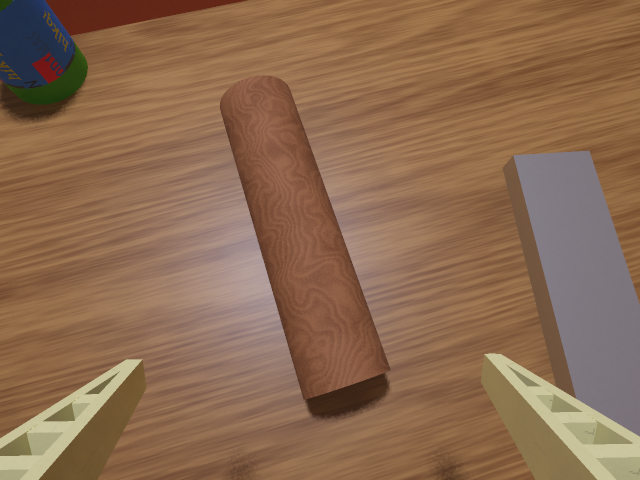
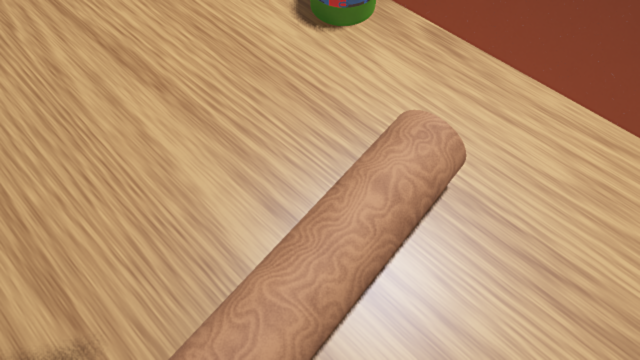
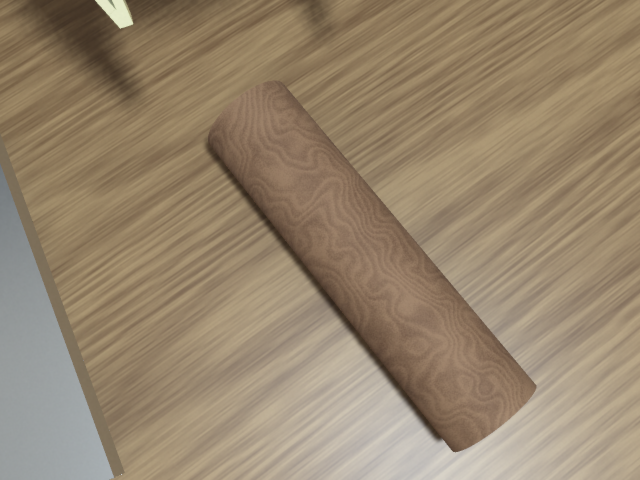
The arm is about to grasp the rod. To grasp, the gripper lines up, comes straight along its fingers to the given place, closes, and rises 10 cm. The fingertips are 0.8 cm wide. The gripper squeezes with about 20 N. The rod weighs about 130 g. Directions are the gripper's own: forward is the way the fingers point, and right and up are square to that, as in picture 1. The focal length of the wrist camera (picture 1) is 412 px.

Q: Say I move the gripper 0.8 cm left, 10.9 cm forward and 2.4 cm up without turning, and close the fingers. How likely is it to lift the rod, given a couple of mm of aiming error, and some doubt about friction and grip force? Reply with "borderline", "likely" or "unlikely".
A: unlikely

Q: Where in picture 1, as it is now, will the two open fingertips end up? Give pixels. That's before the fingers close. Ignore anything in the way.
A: (211, 194) and (380, 192)

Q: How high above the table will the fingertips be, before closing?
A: 4.0 cm
